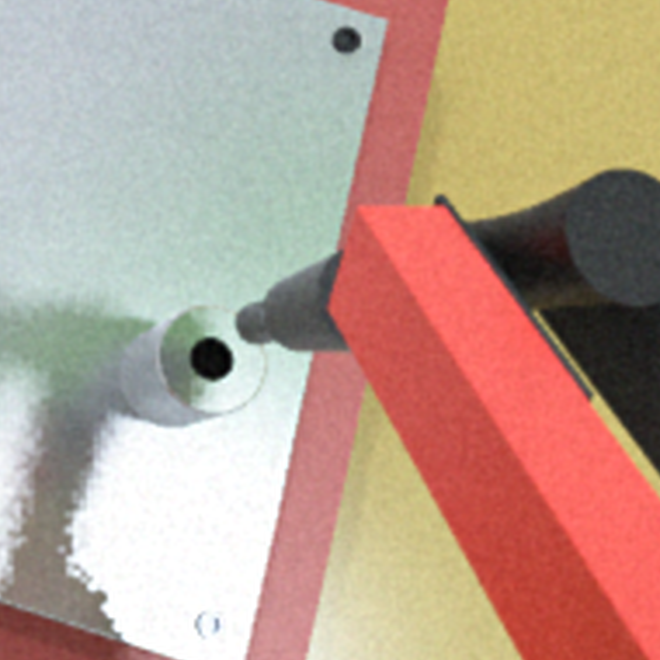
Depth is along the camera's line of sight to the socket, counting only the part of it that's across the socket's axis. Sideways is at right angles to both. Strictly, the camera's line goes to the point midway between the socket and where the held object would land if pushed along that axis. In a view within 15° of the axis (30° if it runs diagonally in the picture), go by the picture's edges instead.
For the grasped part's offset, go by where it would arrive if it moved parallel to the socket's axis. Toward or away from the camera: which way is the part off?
Away from the camera

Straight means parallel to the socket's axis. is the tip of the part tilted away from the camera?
no

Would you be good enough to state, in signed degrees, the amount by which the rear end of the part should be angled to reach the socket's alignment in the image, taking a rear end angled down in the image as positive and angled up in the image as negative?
-6°

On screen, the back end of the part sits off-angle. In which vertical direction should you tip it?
Up

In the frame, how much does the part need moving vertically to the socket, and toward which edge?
1.6 mm, toward the bottom edge

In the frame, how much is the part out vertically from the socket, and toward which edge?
1.6 mm, toward the top edge
